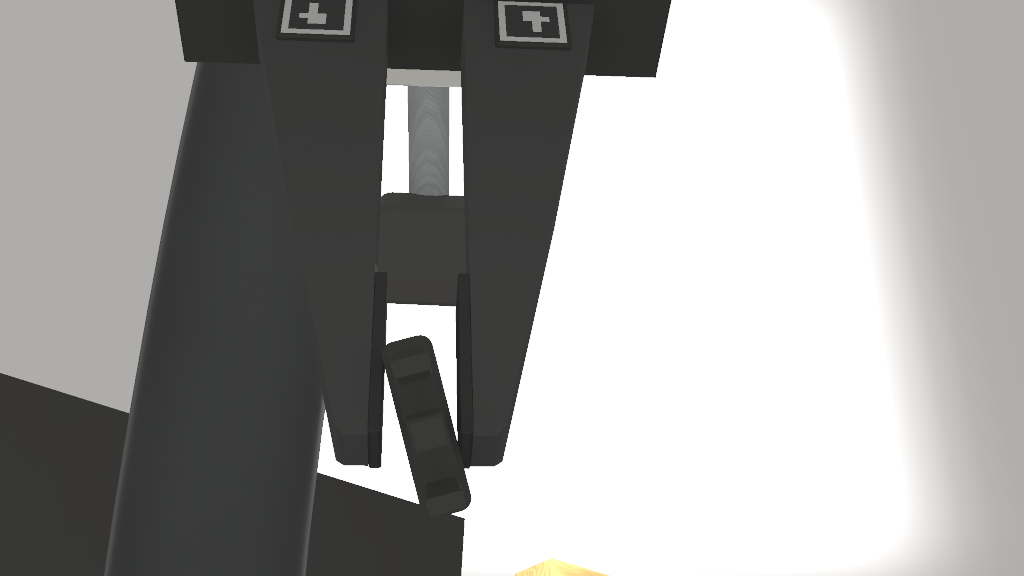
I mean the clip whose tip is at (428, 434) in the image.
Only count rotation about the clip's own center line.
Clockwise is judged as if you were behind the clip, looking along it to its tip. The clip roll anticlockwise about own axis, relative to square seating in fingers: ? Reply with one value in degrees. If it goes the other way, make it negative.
-15
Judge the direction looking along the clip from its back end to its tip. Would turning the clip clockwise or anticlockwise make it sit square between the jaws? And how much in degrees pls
15° anticlockwise
